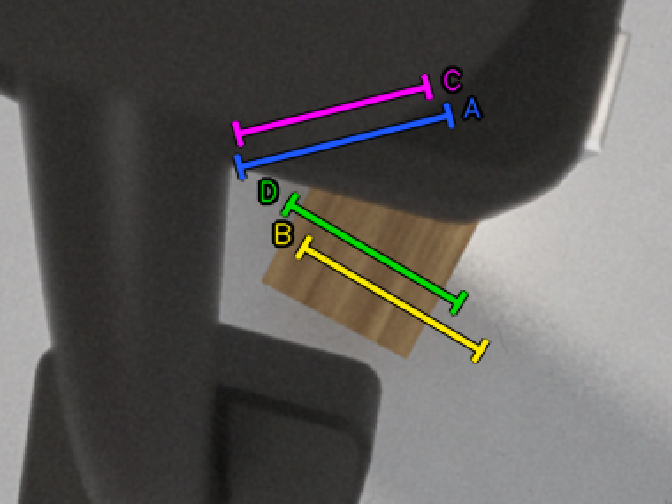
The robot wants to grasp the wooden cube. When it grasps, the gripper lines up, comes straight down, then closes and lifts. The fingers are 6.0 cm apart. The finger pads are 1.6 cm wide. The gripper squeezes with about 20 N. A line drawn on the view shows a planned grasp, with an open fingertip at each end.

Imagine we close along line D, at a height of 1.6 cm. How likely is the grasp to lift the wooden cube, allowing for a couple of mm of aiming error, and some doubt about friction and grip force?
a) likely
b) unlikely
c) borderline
a
